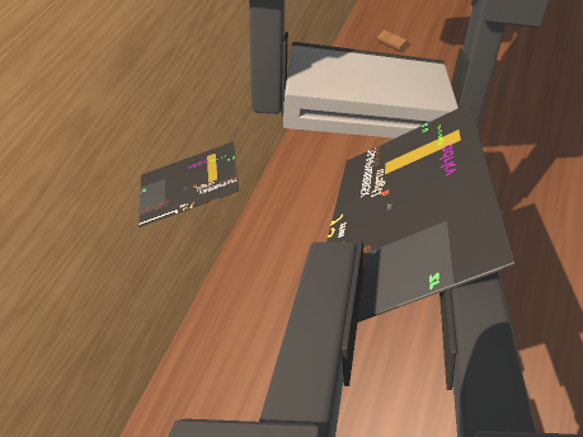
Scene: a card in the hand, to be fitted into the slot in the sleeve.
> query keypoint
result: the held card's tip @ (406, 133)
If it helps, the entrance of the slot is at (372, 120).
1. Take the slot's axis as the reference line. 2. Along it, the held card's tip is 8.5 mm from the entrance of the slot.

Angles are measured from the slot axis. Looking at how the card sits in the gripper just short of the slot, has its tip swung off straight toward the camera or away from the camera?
Its tip has swung 15.6° away from the camera.
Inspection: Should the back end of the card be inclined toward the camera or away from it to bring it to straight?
The back end should be inclined 15.6° away from the camera.
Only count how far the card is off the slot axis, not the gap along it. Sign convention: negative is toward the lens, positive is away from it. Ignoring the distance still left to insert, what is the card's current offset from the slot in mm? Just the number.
1.8
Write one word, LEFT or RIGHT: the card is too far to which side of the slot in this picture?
RIGHT
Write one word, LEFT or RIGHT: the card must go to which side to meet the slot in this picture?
LEFT
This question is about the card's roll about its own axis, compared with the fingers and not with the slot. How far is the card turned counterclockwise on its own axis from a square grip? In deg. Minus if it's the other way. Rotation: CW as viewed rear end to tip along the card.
29.3
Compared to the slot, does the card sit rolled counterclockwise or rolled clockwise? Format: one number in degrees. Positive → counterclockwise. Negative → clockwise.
39.6
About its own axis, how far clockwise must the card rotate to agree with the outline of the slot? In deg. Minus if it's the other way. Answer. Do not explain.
39.6
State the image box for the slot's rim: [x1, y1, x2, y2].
[300, 110, 441, 129]
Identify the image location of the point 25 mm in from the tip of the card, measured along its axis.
(405, 166)
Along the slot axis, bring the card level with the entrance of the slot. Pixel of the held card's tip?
(403, 119)
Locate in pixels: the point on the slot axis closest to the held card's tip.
(373, 134)
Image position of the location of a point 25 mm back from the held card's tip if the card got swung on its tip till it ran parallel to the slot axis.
(413, 181)
